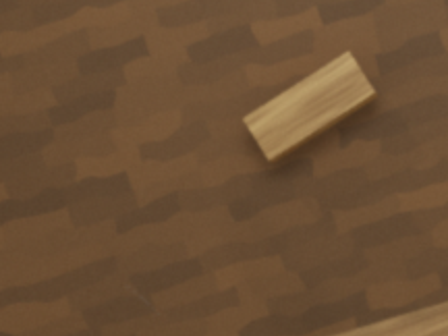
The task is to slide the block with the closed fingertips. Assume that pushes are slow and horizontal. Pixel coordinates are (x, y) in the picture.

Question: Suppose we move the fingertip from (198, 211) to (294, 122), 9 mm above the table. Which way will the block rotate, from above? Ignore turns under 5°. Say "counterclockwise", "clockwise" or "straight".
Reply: straight
